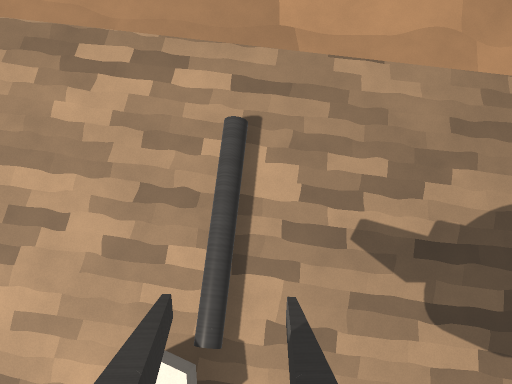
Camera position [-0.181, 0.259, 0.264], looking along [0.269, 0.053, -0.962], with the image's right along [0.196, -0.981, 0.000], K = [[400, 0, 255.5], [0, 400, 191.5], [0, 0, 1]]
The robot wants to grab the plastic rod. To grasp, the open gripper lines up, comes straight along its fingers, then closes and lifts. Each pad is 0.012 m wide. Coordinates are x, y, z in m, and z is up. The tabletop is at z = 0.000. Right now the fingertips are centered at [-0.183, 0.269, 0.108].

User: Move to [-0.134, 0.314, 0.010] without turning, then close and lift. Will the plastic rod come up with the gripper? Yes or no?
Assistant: No

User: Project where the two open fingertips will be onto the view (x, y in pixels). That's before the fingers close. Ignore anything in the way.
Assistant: [153, 214] and [219, 215]

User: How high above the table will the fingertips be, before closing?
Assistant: 0.010 m
